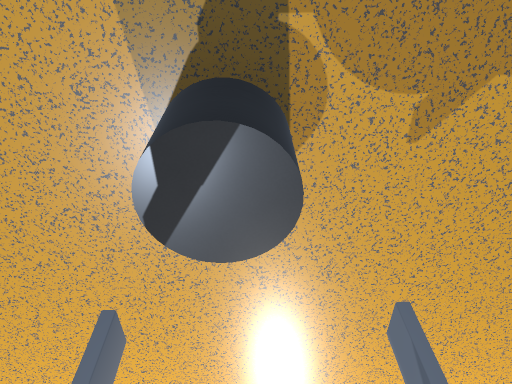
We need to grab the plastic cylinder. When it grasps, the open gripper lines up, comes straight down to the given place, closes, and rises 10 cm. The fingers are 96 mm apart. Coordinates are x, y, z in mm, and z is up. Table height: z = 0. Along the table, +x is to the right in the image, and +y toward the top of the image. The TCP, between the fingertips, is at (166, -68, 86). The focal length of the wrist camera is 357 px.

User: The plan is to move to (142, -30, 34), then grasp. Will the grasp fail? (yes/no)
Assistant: no

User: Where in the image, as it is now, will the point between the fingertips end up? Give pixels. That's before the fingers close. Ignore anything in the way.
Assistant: (194, 159)

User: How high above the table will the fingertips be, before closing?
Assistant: 34 mm
